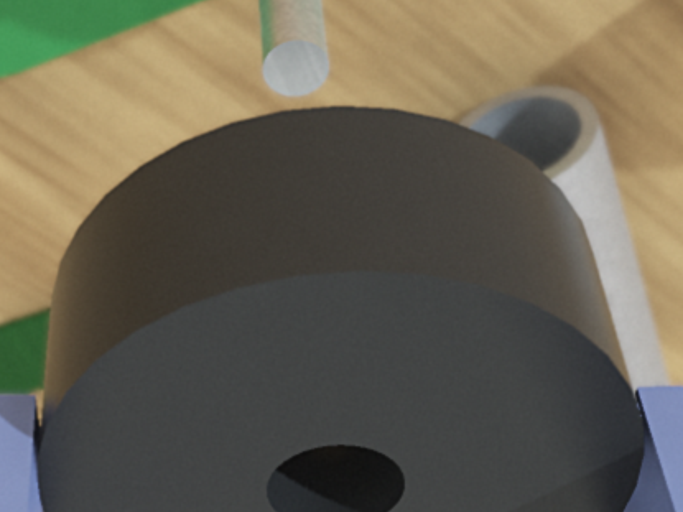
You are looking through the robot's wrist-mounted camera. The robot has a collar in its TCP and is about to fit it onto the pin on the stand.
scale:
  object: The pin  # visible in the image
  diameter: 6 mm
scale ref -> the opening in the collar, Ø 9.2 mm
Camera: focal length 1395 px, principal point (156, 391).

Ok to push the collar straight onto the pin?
Yes. It's lined up and straight, so push it straight on.
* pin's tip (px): (295, 68)
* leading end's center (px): (319, 322)
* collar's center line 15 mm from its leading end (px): (334, 483)
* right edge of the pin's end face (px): (329, 65)
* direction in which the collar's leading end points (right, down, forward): [0.01, -0.75, 0.66]
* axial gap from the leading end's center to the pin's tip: 33.1 mm
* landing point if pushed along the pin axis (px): (296, 62)
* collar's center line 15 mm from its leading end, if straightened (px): (334, 481)
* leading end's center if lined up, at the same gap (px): (319, 328)
